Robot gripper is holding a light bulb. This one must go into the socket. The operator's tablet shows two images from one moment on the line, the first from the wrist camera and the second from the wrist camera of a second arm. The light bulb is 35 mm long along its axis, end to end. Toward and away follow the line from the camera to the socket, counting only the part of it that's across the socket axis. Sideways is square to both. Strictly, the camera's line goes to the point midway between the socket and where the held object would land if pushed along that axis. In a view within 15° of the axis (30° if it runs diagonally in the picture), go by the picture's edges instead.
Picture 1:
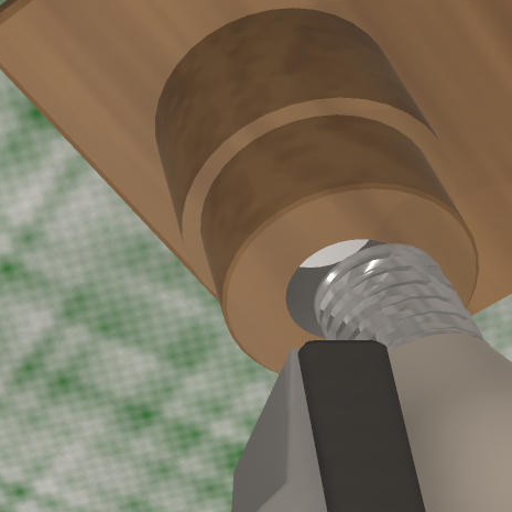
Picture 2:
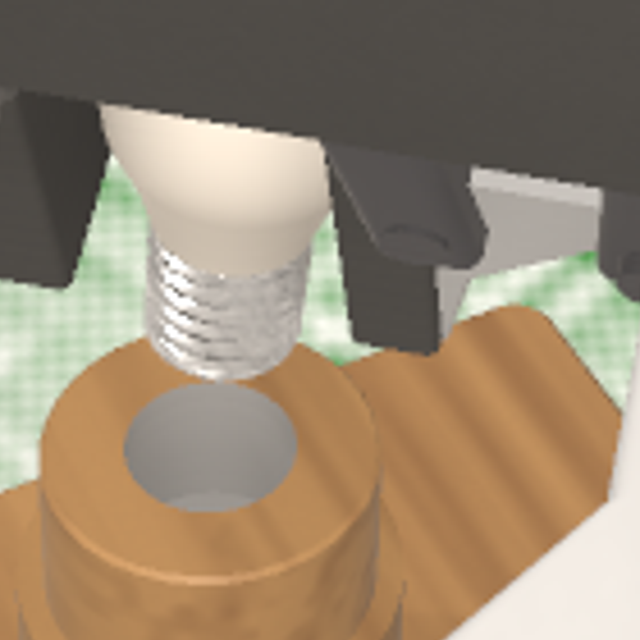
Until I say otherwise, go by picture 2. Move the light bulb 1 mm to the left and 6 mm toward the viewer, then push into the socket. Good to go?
No. Swing the light bulb's tail end 4° to the left and 5° away from the viewer, pivoting on its leading end. Then make that move, and push it straight in.
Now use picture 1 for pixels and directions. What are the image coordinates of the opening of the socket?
(350,290)
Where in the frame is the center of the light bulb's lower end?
(375,289)
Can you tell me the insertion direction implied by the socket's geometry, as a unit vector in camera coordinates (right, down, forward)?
[0.00, -0.56, 0.83]
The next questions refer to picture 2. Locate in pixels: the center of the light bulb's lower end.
(222,321)
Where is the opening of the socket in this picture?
(210,446)
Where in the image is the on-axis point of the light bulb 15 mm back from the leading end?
(236,182)
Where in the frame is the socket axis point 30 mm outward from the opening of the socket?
(209,140)
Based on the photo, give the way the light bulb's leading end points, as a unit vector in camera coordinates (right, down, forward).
[-0.12, 0.77, 0.63]
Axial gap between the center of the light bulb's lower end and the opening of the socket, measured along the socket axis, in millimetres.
7 mm
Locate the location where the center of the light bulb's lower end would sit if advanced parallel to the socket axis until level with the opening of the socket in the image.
(222,388)
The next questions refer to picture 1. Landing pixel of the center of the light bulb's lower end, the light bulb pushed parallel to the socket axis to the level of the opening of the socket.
(354,244)
